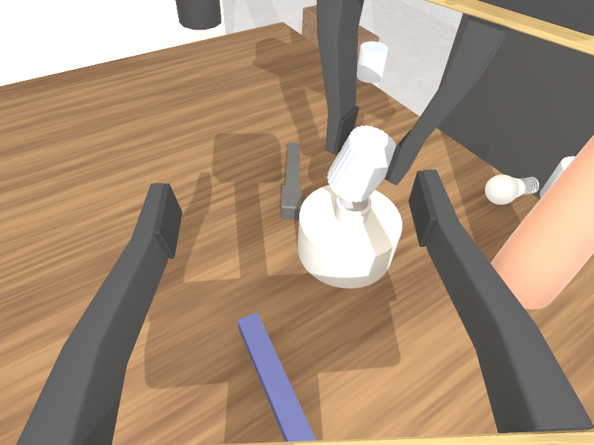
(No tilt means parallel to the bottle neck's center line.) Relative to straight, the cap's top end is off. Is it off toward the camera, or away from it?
toward
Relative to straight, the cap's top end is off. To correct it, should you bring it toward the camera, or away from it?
away
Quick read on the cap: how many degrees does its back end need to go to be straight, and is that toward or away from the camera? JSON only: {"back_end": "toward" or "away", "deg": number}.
{"back_end": "away", "deg": 7.0}
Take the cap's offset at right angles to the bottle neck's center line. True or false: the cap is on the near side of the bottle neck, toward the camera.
False
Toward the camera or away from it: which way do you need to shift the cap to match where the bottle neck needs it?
Toward
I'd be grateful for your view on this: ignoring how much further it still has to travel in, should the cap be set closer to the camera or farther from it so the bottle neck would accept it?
closer
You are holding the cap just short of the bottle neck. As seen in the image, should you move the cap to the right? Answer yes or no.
Yes
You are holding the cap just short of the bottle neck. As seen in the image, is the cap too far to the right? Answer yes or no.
No
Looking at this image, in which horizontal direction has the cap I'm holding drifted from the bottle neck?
To the left.
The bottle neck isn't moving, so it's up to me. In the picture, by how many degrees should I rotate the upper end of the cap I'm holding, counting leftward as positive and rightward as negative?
16.4°
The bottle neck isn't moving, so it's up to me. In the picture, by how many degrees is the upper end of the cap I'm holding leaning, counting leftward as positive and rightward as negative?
-16.4°
